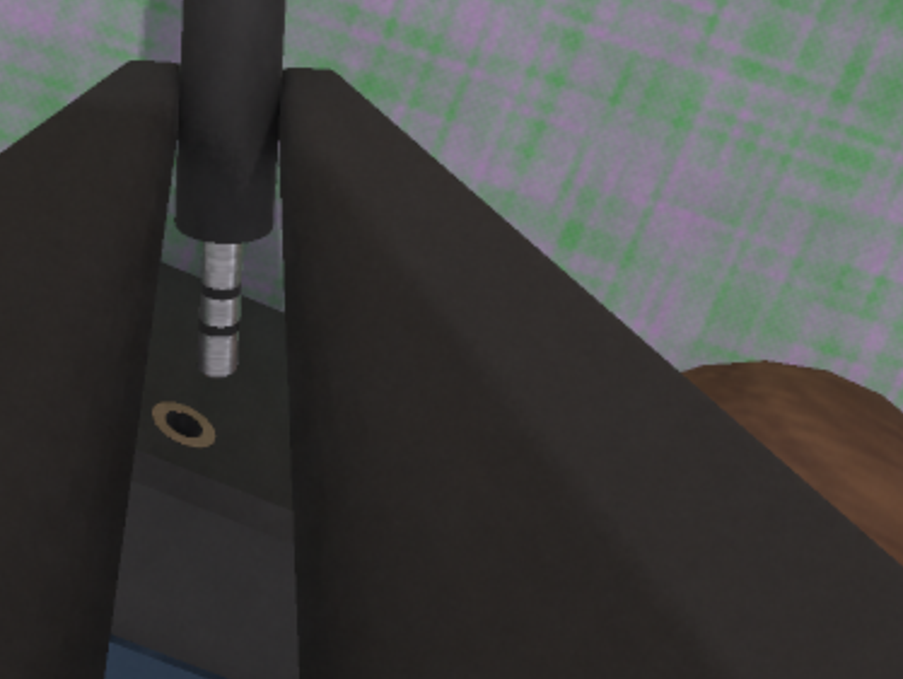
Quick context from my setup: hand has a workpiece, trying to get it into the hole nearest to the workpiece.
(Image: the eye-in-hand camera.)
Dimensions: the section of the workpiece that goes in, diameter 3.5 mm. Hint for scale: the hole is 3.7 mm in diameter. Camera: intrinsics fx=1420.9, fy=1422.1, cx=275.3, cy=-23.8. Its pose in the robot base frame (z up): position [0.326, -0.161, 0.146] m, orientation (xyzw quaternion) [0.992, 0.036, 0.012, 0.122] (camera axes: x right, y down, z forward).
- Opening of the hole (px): (183,424)
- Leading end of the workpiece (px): (216,371)
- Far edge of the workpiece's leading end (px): (219,364)
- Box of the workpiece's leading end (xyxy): [203, 364, 230, 378]
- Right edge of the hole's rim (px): (202,434)
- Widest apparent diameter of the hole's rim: 41 px
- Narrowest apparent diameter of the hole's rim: 21 px
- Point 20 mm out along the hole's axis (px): (277,236)
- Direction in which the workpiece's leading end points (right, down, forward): [-0.05, 0.97, 0.23]
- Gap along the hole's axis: 6.5 mm
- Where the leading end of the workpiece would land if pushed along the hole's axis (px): (186,432)
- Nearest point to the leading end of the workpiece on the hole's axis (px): (213,364)
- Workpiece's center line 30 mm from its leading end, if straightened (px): (364,75)
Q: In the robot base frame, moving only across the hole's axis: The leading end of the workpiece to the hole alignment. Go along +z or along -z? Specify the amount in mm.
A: -z, 1.0 mm
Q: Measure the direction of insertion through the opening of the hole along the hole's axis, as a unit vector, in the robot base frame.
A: [-0.35, -0.94, 0.00]
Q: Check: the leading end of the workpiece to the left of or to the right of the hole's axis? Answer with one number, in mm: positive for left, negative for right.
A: -0.5
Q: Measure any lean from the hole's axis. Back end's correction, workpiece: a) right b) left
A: a
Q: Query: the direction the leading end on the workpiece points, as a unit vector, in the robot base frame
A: [0.02, -1.00, 0.01]
